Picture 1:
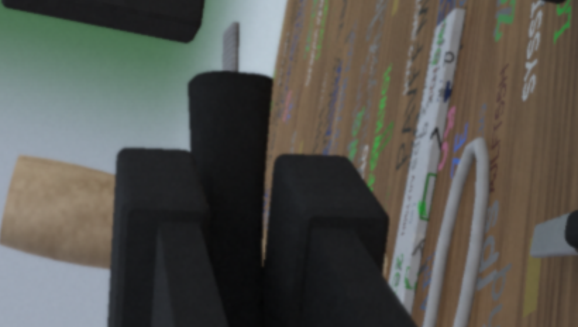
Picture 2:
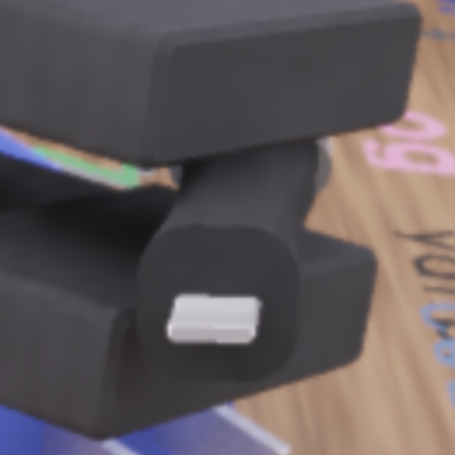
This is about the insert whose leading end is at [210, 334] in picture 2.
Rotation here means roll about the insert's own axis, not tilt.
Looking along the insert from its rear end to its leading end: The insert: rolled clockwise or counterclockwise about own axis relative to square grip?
Clockwise
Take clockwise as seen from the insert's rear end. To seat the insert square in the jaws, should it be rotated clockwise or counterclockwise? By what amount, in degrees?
Counterclockwise, 9 deg
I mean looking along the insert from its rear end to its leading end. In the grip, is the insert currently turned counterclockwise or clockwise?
Clockwise
